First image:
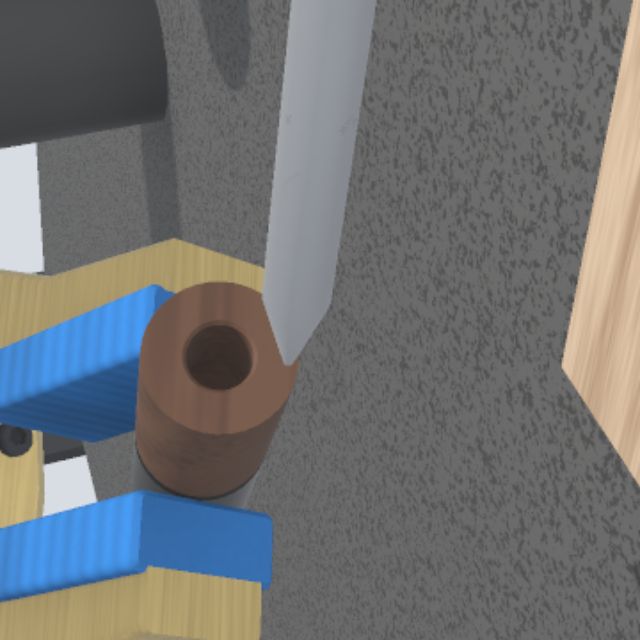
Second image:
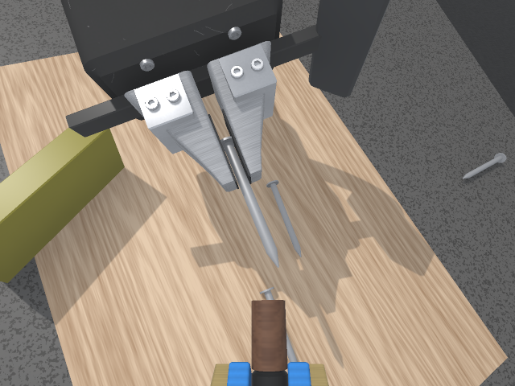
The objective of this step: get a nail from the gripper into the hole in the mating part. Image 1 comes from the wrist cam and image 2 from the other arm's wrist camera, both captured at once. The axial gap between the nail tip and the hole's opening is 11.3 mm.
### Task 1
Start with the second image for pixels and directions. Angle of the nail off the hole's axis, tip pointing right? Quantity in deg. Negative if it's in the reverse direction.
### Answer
21

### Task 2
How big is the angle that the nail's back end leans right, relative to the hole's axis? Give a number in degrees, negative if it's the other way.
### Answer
-21

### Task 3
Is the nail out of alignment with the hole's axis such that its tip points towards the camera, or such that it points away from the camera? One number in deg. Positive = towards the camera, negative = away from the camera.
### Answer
-1

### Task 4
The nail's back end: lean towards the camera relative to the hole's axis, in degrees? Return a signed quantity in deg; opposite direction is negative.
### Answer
1

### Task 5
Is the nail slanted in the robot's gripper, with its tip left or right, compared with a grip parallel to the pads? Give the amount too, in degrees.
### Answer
0°

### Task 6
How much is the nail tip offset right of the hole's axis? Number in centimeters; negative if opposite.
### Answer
0.39

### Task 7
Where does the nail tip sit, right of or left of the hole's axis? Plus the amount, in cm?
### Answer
Right, 0.39 cm

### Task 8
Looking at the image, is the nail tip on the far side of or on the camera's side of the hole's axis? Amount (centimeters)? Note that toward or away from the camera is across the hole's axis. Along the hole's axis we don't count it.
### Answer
Far side, 0.36 cm

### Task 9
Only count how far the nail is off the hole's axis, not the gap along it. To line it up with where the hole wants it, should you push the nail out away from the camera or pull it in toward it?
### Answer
Pull in

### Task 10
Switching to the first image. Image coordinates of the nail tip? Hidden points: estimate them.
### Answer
(288, 361)

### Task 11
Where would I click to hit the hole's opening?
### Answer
(220, 356)

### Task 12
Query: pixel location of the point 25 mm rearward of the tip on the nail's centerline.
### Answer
(326, 56)

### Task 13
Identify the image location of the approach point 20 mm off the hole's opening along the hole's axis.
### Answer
(244, 251)

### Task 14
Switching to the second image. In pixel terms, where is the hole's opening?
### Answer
(268, 300)

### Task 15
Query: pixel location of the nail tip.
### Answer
(278, 267)

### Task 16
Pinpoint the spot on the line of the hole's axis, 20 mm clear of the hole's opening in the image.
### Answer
(266, 241)

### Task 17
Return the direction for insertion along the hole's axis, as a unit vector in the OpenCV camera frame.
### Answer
[0.01, 0.93, -0.36]

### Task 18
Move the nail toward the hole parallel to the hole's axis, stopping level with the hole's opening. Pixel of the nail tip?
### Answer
(279, 300)

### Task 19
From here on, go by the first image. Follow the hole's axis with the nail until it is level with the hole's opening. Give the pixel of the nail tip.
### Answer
(270, 410)

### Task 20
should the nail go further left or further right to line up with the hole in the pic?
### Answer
further left

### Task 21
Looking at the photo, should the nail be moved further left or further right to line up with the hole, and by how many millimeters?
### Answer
Further left, 4.5 mm
